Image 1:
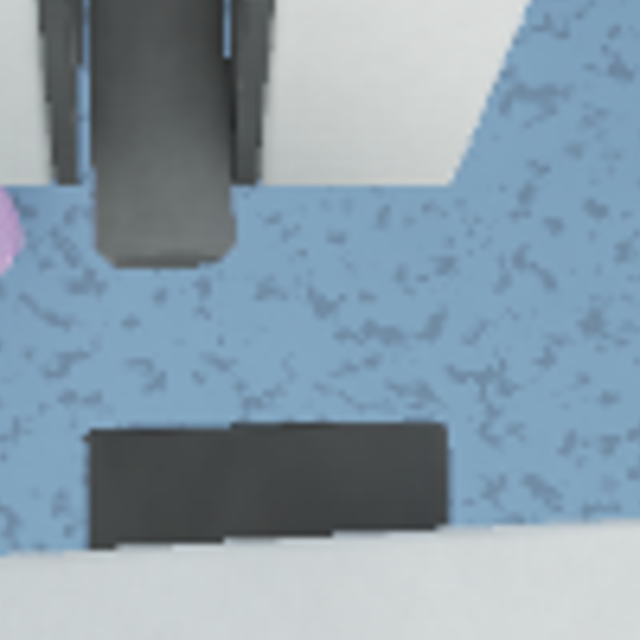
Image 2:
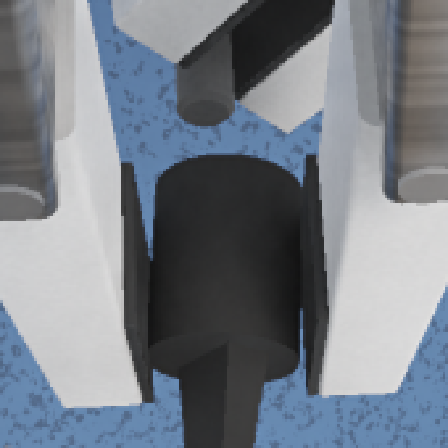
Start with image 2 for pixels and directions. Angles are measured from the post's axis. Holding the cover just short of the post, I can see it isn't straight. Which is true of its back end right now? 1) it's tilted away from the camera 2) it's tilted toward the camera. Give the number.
1
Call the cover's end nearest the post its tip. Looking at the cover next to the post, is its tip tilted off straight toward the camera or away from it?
Its tip is tilted off toward the camera.
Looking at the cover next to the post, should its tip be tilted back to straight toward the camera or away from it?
Its tip should be tilted back away from the camera.
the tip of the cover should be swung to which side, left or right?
left
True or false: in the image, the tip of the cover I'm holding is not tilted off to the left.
True
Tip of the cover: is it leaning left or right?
Right.
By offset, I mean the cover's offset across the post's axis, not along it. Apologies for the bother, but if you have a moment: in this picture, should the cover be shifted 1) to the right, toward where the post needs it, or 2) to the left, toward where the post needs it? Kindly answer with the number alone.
2
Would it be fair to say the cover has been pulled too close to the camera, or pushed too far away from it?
pushed
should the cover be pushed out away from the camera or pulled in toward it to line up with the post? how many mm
pulled in toward the camera, 4.0 mm
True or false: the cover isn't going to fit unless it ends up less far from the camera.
True
